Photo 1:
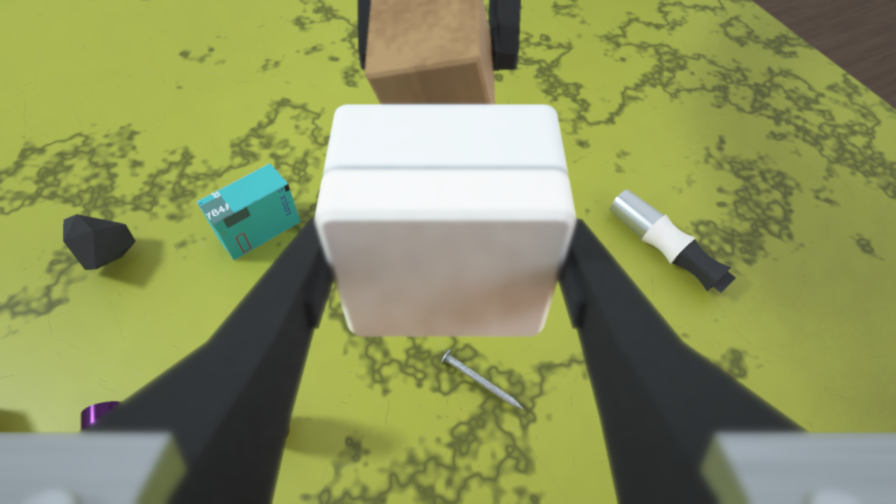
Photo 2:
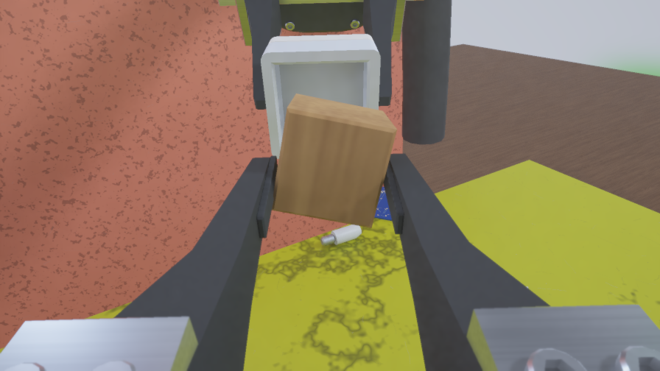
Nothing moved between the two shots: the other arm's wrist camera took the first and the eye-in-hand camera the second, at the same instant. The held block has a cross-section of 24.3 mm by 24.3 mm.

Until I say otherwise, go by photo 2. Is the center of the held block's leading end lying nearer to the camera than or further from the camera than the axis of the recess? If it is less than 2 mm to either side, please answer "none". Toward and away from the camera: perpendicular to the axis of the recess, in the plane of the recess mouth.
none

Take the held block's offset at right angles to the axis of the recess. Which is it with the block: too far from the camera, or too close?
Too far from the camera, 1.0 mm.

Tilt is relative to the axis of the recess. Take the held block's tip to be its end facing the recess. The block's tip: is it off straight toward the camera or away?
Away, by 12°.

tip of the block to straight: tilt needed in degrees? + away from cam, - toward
-12°

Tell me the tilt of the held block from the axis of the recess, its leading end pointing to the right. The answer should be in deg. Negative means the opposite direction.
1

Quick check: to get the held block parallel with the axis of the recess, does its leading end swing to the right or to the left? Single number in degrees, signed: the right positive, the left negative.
-1

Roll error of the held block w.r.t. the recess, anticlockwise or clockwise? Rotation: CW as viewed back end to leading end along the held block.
Clockwise

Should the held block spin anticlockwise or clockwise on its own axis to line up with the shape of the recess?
Anticlockwise

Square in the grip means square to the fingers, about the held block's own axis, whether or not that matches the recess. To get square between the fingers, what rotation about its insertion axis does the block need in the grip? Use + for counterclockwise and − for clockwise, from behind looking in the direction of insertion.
13°

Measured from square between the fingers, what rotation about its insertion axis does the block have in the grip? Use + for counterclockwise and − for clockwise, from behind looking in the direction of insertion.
-13°

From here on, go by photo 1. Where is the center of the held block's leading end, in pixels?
(434, 106)

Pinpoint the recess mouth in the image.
(446, 183)

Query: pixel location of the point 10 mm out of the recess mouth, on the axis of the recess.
(446, 148)

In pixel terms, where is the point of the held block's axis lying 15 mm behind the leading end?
(436, 55)

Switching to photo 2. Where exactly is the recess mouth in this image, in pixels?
(322, 108)

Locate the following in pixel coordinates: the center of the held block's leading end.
(331, 143)

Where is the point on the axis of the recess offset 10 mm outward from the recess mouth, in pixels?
(322, 120)

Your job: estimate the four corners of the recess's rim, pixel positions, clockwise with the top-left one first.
(274, 65), (367, 62), (365, 146), (282, 149)

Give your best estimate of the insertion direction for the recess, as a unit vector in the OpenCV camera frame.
[-0.01, -0.54, 0.84]

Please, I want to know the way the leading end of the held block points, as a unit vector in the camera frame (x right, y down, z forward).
[0.00, -0.34, 0.94]

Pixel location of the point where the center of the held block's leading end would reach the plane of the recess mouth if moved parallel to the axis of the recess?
(330, 111)

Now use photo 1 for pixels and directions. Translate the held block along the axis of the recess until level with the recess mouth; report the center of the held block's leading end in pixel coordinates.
(433, 187)
